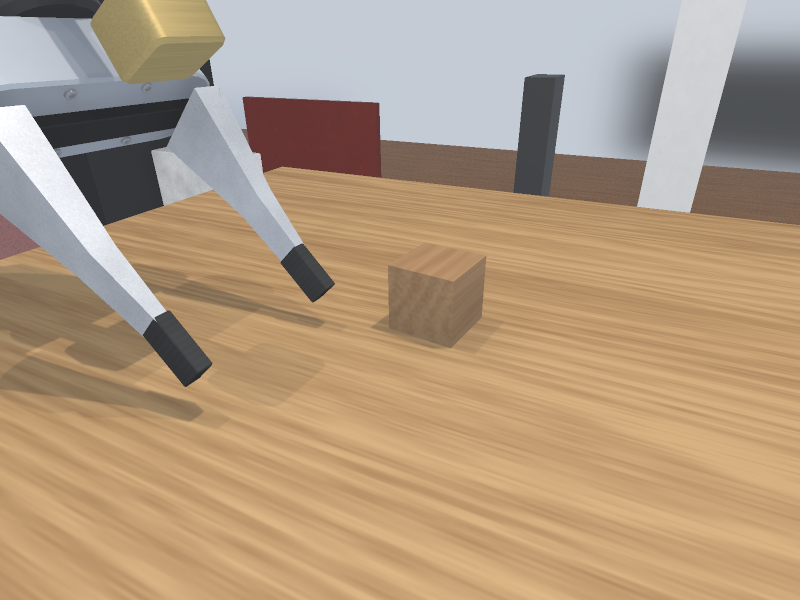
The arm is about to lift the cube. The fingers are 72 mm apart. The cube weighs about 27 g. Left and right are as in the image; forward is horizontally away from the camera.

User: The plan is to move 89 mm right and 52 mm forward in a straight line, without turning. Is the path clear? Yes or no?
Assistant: No
